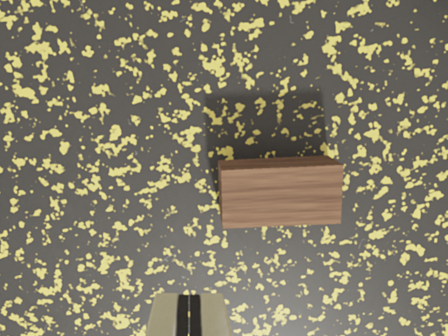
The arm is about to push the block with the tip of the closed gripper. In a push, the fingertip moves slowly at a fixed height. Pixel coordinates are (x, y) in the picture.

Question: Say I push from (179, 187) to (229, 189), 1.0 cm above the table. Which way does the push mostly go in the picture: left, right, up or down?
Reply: right

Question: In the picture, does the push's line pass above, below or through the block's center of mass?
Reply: Through it

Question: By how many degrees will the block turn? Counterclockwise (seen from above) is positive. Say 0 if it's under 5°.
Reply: 0
